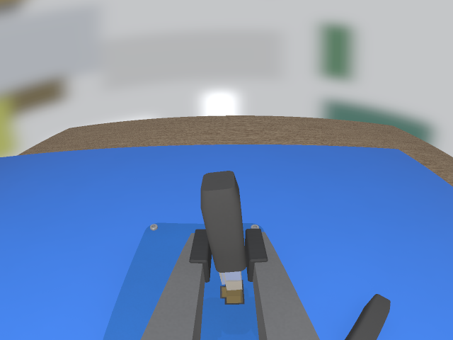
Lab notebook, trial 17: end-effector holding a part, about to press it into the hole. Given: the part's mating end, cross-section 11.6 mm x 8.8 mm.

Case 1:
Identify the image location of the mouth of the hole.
(234, 291)
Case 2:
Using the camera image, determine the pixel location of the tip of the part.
(234, 279)
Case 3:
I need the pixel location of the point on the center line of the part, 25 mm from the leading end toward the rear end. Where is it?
(228, 242)
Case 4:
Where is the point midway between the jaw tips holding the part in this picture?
(228, 239)
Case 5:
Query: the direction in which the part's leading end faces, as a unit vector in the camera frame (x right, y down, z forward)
[0.12, 0.89, 0.44]
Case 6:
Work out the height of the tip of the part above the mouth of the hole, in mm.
6.3
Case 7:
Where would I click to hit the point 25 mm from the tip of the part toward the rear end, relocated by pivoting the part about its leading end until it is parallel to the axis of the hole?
(235, 242)
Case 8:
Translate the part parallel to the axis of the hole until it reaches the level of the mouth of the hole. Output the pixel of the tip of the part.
(234, 286)
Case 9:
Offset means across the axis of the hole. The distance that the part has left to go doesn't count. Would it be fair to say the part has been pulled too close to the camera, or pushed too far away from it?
pushed
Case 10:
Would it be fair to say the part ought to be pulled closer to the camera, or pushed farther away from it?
pulled
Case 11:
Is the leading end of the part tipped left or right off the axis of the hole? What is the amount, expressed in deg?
6 deg right
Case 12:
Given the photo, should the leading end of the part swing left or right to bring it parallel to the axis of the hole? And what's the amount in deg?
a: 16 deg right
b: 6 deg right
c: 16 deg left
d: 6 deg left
d
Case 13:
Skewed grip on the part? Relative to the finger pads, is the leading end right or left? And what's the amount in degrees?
6 deg right
